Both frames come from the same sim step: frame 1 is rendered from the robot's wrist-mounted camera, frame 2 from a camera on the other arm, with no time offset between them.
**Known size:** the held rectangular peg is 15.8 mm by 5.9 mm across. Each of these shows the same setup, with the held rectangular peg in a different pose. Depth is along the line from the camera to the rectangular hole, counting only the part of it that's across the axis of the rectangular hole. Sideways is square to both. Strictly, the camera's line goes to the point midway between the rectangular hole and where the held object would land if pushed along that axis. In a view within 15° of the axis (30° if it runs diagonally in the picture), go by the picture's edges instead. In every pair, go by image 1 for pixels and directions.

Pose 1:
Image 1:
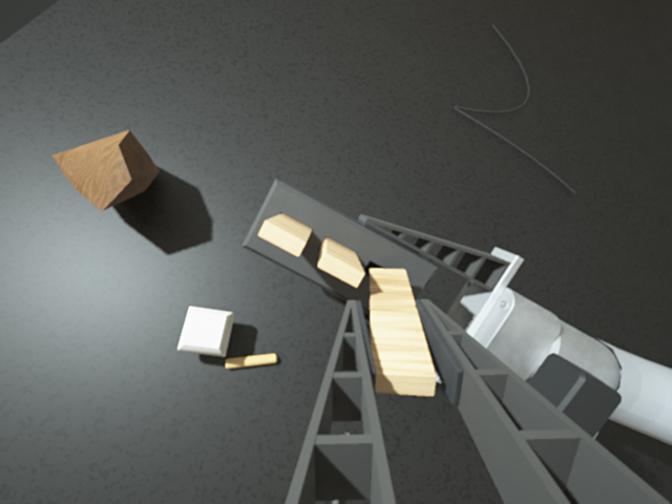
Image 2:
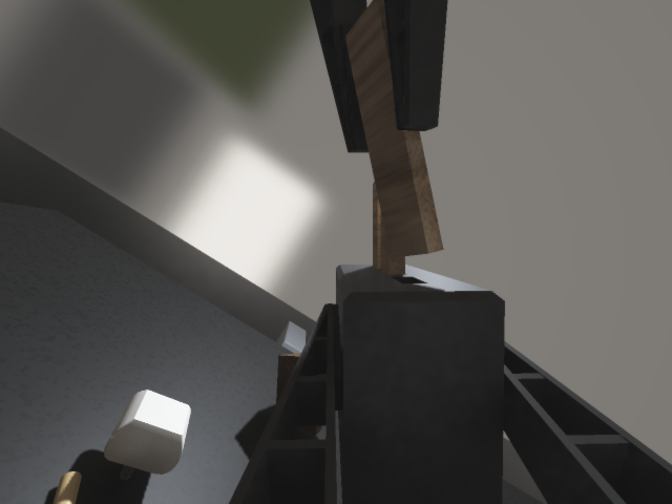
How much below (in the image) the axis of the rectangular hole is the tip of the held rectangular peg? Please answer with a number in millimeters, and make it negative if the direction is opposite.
-1.7

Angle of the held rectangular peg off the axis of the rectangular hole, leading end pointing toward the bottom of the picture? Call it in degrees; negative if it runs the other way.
-9.3

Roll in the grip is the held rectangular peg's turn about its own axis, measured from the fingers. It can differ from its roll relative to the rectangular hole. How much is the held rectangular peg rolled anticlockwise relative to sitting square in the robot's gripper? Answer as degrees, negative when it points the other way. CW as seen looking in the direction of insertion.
+0.6
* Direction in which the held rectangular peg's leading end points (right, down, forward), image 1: [0.09, -0.33, 0.94]

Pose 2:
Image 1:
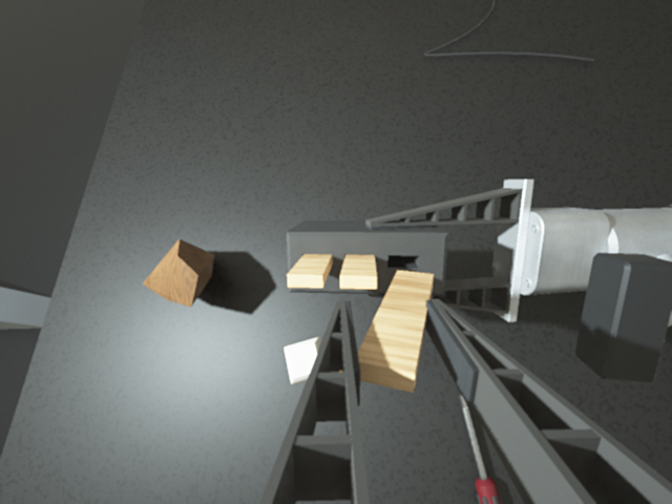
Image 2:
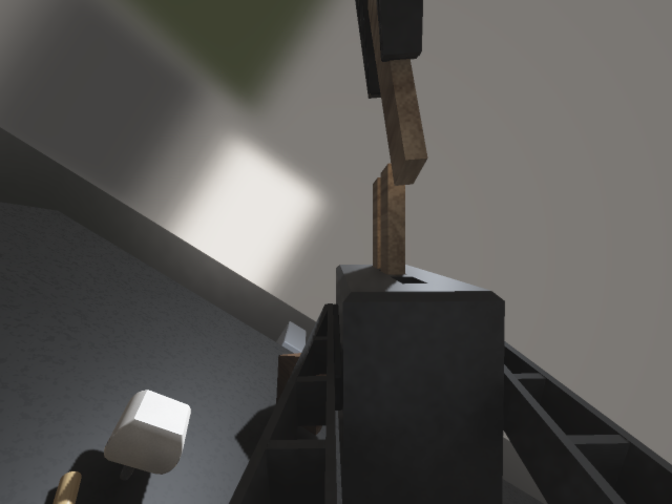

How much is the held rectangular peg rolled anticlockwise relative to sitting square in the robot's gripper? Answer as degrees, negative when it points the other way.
+1.5
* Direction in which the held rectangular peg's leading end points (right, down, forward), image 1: [0.34, -0.29, 0.89]

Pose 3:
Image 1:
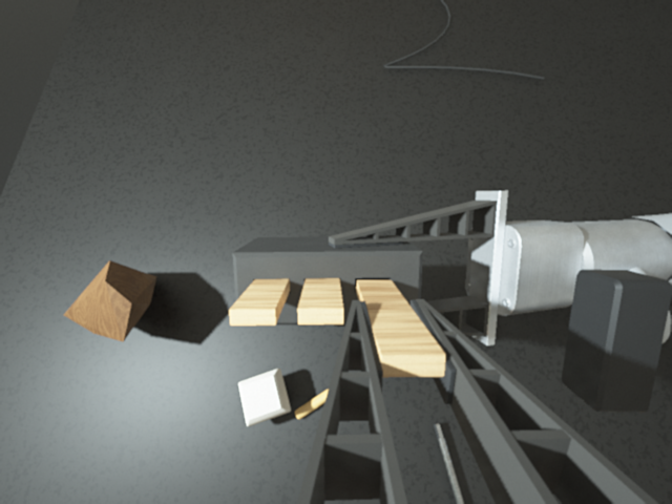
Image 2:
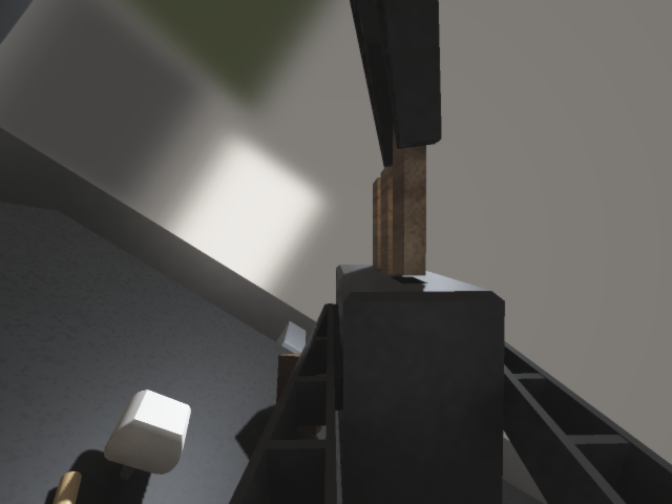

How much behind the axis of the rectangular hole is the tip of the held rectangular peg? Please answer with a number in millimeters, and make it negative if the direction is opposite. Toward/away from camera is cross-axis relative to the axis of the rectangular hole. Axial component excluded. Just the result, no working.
0.0

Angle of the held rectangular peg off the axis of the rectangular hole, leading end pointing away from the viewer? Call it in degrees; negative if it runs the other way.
0.0

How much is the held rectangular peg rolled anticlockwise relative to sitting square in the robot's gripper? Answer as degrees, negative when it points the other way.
0.0
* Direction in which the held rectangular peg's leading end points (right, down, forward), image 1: [-0.02, -0.18, 0.98]

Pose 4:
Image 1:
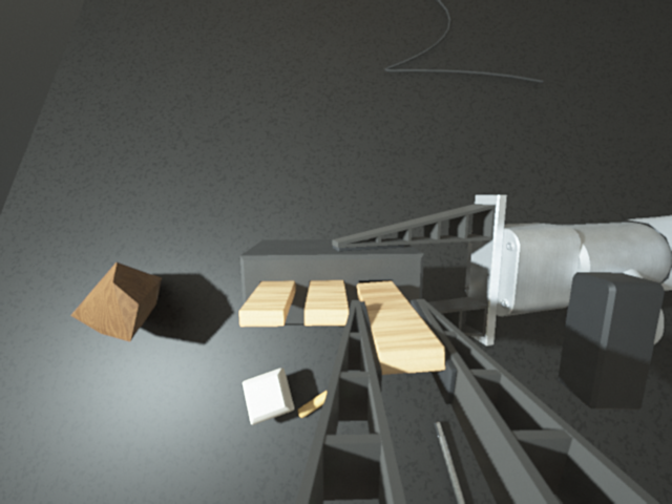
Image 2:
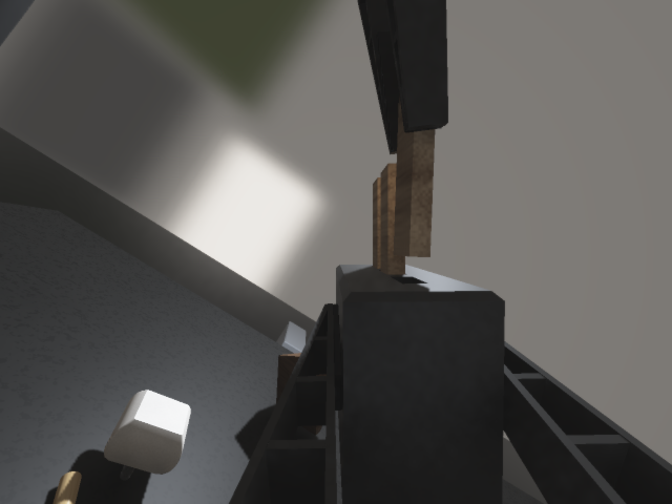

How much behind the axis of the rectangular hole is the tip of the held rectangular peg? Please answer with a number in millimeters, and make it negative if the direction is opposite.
-1.7

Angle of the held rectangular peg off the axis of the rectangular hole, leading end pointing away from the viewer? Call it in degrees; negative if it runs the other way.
+2.2

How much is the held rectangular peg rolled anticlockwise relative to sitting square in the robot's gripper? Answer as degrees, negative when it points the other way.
+4.3
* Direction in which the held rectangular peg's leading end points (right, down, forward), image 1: [-0.01, -0.14, 0.99]
